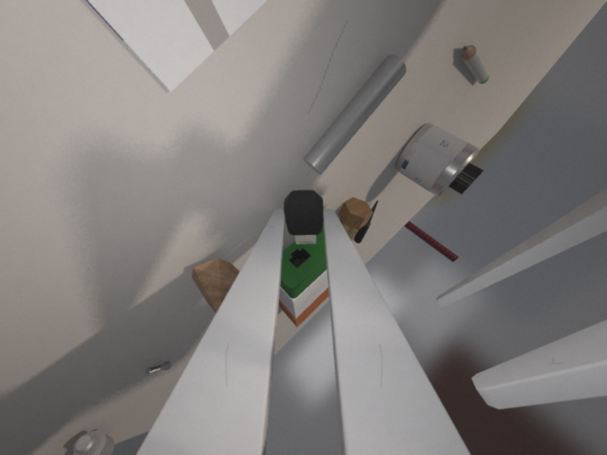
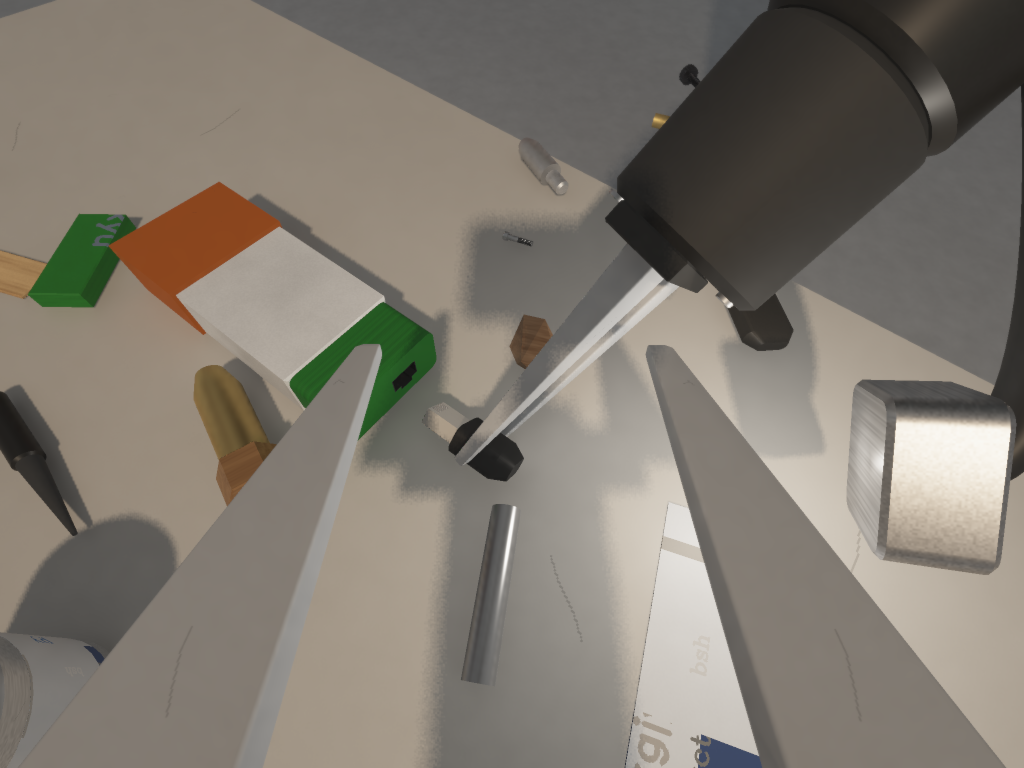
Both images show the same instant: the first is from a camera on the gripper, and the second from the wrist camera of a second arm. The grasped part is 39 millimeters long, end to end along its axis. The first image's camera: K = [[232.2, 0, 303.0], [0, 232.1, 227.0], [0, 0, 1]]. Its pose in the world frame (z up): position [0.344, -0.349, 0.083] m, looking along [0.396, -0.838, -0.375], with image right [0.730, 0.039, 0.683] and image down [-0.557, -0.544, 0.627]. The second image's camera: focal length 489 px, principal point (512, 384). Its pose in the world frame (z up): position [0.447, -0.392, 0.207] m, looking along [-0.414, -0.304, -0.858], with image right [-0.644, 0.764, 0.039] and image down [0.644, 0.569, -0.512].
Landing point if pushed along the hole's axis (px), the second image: (395, 385)
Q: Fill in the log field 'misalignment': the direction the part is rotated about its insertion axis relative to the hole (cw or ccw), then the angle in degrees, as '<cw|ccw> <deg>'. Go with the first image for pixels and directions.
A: cw 43
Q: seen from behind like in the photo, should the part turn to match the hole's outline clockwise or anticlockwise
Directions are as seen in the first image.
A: anticlockwise
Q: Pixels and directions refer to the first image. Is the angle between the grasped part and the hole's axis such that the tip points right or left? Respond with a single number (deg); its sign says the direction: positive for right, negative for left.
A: 3
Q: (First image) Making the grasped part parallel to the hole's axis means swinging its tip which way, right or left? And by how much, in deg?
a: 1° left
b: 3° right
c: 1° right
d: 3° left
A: d
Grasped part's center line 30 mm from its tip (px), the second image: (494, 455)
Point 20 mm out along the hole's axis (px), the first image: (299, 244)
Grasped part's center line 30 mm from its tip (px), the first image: (303, 209)
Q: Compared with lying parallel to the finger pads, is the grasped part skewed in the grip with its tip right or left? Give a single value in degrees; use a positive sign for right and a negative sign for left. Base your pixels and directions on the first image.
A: 3
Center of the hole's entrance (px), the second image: (404, 376)
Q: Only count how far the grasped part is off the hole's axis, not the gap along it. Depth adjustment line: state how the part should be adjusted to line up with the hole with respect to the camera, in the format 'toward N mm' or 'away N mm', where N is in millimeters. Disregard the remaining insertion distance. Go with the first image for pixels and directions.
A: toward 3.4 mm
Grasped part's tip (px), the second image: (432, 411)
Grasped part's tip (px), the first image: (306, 239)
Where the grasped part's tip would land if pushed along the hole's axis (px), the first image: (305, 253)
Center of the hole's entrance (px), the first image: (300, 257)
